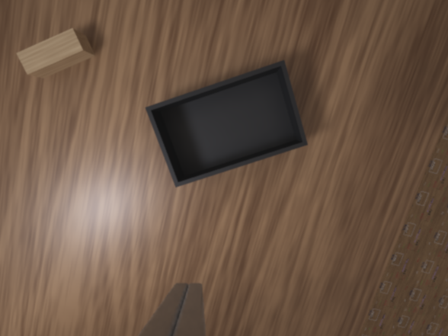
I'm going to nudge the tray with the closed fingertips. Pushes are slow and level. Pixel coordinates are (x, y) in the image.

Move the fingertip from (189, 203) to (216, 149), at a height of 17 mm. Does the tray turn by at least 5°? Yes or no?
Yes
